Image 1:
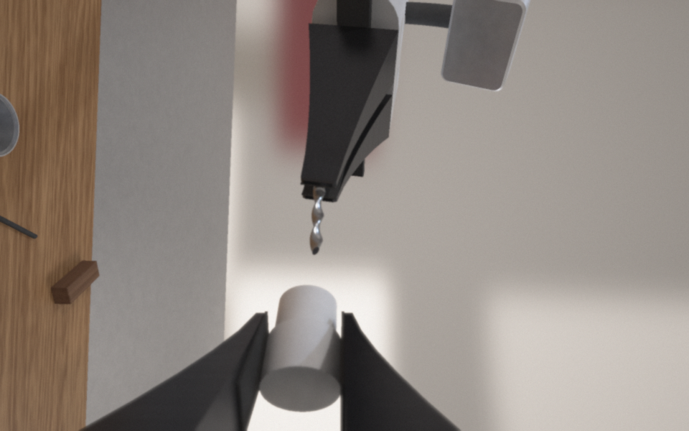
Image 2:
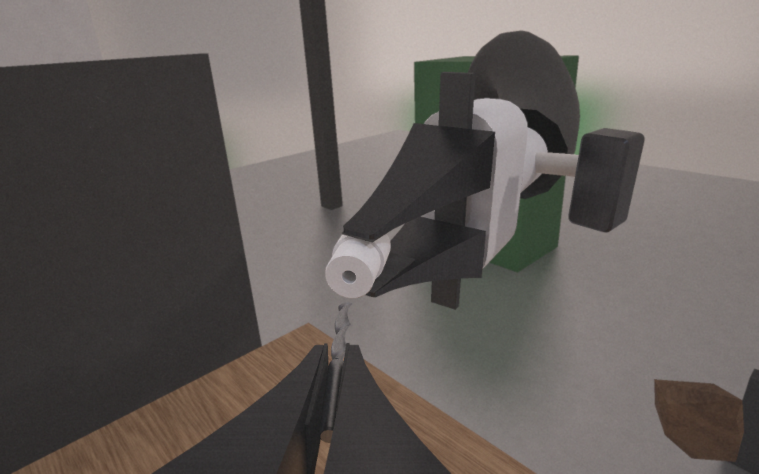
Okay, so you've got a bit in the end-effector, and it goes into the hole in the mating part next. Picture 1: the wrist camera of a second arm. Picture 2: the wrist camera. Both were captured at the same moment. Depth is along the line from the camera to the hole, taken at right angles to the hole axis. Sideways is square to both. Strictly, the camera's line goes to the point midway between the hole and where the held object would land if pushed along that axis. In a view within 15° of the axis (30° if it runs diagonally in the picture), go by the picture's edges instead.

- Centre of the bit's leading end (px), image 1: [315, 250]
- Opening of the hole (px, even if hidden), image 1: [308, 304]
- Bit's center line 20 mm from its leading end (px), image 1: [318, 211]
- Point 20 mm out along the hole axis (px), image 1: [311, 263]
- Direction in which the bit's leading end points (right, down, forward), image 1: [0.00, 0.73, -0.68]
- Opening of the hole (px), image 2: [348, 277]
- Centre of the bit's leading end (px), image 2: [345, 305]
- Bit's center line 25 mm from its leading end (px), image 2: [339, 351]
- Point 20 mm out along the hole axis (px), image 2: [334, 304]
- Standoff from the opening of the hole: 22 mm
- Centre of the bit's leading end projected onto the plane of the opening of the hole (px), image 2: [359, 274]
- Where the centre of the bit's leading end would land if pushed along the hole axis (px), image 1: [311, 295]
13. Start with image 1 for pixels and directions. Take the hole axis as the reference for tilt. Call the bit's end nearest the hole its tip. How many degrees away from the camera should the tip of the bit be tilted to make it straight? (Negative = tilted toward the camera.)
-11°
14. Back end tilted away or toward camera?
toward
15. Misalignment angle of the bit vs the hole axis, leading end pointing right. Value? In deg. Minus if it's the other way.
1
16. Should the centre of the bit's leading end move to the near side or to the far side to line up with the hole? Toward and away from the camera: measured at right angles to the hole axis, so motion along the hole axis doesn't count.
Far side
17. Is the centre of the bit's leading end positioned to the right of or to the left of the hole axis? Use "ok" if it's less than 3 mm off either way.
ok
